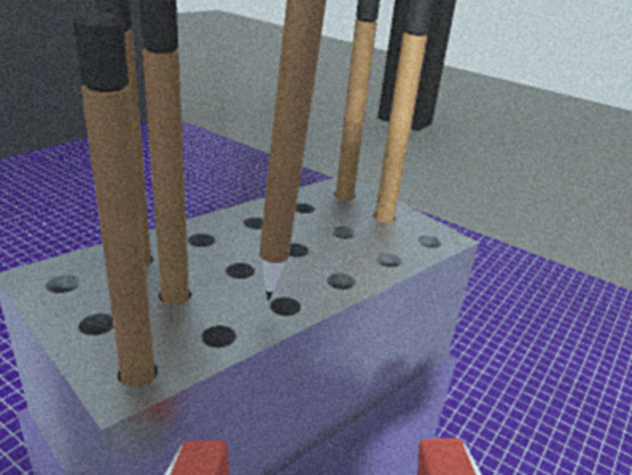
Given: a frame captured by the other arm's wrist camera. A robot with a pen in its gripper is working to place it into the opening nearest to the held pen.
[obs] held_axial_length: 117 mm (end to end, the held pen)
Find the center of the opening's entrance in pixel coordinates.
(285, 306)
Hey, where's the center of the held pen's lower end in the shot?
(268, 299)
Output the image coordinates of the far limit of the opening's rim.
(285, 297)
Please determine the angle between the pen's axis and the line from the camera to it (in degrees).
48°
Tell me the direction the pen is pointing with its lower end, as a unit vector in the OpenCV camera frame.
[-0.17, 0.79, 0.59]
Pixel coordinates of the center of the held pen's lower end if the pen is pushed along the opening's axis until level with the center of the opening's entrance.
(267, 311)
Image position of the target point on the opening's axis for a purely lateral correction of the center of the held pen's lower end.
(286, 294)
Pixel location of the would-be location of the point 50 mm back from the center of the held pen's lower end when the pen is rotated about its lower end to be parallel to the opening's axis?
(277, 124)
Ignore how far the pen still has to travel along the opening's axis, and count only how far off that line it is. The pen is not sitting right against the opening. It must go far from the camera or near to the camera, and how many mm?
Far from the camera, by 2.9 mm.
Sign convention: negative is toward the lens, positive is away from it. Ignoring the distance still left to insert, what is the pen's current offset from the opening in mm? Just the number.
-2.9
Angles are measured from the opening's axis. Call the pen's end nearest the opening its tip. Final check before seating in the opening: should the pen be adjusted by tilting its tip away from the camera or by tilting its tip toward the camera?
It should be adjusted by tilting its tip 5° toward the camera.
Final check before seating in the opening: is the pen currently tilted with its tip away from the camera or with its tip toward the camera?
It is tilted with its tip 5° away from the camera.
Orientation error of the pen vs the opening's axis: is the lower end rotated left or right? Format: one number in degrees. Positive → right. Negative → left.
-3
